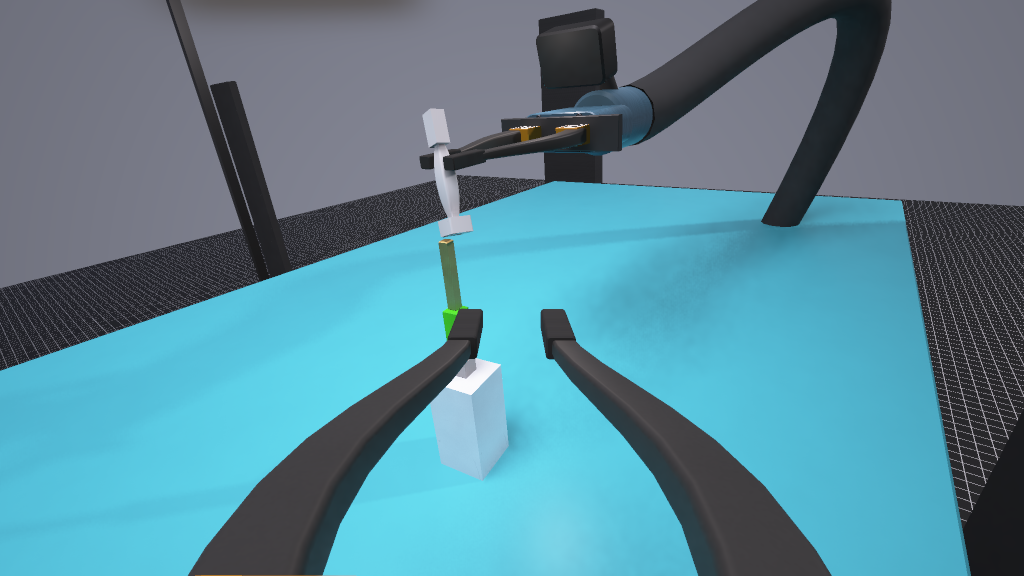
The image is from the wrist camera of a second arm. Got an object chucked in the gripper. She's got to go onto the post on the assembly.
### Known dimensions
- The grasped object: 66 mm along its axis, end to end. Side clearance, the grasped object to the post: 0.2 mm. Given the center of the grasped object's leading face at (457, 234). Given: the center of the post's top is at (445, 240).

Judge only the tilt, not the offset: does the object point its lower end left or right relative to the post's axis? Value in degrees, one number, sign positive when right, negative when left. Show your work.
Lower end at (457, 234)
50 mm back along its center line: (438, 142)
If it were straight, that would be at (444, 138)
The difference has a component of 6.2 px left
At about 1.94 px/mm, that's 6.2 / 1.94 = 3.2 mm
Its upper end leans asin(3.2 / 50) = 4° that way, so its lower end points right
Answer: 4

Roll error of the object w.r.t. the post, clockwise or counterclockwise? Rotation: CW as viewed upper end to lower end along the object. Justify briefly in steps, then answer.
Across its lower end, its midline runs from (446, 236) to (467, 233)
Matched to the post, that would run from (449, 235) to (464, 233)
So it's rolled about 20° clockwise
Answer: clockwise

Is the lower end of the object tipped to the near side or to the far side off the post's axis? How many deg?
near side, 20°
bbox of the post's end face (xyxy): [439, 238, 451, 241]
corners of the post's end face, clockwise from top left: (439, 241), (444, 238), (451, 239), (446, 241)
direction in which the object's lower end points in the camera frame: [0.19, 0.98, 0.08]
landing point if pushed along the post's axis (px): (457, 239)
